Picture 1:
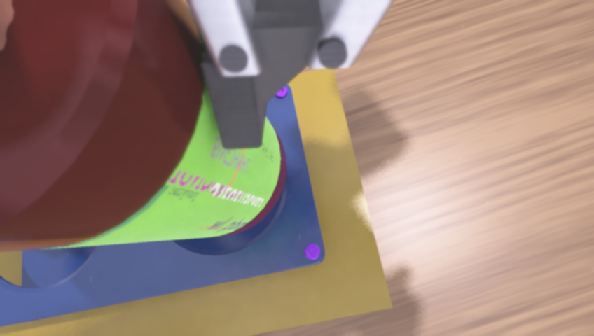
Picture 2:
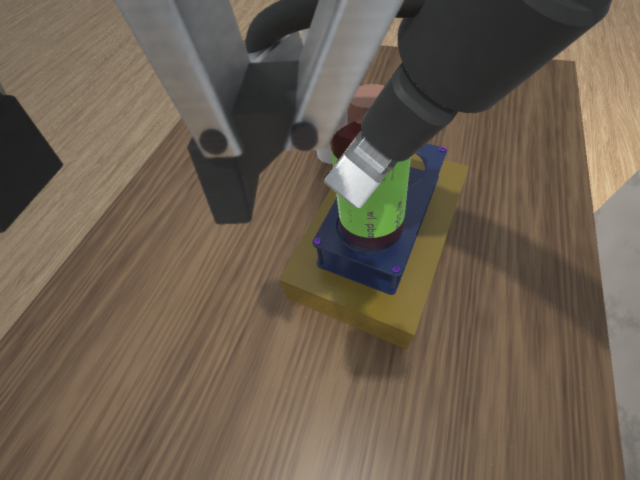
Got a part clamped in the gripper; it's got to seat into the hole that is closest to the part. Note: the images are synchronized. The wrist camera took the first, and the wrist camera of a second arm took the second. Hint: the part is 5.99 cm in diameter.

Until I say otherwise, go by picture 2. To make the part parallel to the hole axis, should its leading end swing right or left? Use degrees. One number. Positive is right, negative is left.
-3
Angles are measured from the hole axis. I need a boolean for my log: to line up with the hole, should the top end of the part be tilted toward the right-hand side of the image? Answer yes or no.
yes
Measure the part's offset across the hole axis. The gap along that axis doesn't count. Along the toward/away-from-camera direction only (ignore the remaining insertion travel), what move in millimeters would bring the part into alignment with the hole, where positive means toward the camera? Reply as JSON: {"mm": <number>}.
{"mm": -6.0}
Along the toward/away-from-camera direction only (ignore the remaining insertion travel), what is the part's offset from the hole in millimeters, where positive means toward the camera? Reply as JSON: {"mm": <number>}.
{"mm": 6.0}
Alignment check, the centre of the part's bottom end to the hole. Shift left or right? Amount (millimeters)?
left, 2.4 mm
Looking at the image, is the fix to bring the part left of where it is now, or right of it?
The fix is to bring it left.
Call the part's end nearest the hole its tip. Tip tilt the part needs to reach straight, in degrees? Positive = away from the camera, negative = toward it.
+6°
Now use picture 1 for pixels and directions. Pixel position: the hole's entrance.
(218, 183)
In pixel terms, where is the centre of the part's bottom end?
(222, 168)
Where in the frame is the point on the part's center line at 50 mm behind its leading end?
(168, 143)
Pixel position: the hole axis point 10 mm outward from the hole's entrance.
(211, 179)
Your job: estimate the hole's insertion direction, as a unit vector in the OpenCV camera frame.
[0.07, 0.26, 0.96]
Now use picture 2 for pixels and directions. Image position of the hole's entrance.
(369, 224)
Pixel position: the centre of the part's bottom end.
(371, 224)
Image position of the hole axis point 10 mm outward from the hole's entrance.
(369, 218)
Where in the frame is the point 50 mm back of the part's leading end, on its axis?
(371, 186)
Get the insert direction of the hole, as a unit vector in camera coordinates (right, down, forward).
[0.09, 0.53, 0.84]
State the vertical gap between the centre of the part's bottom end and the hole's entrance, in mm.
9.1 mm
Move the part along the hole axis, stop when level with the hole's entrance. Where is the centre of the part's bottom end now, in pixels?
(371, 229)
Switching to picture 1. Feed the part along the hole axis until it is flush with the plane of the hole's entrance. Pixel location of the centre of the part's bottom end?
(227, 173)
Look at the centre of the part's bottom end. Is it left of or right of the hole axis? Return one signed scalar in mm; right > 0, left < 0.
4.2
